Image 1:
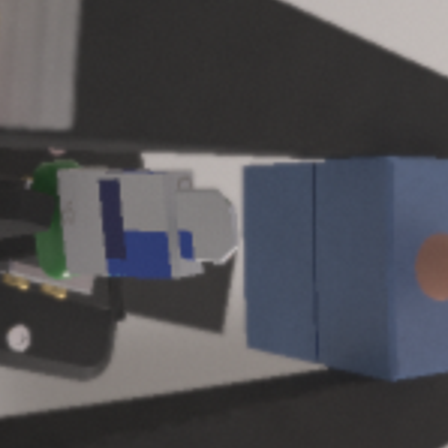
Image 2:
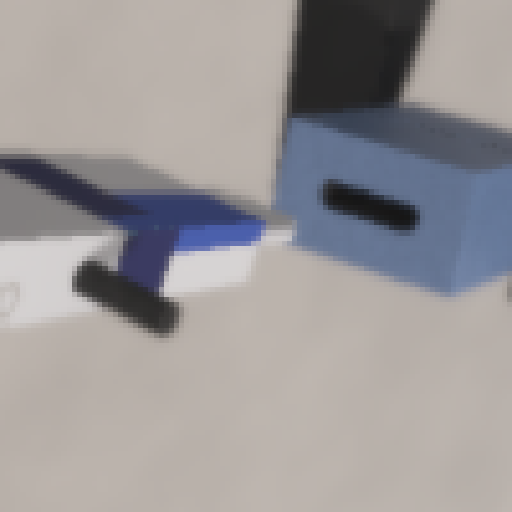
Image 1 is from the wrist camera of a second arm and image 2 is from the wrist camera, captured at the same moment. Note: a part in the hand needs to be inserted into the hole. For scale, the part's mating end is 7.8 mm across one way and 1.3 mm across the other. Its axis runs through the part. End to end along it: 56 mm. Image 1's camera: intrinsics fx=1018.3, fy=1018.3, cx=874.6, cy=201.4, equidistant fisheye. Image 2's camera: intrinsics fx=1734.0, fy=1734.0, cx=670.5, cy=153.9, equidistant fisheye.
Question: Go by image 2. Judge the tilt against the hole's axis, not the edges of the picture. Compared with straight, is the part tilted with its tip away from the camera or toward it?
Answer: It's tilted with its tip away from the camera.
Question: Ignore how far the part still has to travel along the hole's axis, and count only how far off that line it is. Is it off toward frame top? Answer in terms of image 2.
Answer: Yes
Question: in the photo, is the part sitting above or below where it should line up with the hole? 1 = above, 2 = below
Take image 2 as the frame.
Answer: 1
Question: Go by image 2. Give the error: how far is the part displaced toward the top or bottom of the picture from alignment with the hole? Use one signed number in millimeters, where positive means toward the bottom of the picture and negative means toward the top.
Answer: -1.2 mm
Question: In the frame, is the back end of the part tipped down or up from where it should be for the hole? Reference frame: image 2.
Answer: up
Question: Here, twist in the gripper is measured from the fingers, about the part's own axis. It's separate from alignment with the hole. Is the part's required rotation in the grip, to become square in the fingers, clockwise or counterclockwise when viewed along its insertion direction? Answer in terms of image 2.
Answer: Counterclockwise
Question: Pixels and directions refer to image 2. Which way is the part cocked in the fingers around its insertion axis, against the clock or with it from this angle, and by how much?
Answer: With the clock, 21°
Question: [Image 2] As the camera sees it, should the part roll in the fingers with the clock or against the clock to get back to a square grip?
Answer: against the clock
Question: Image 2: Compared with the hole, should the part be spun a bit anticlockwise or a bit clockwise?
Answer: anticlockwise
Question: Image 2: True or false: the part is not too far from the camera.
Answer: False
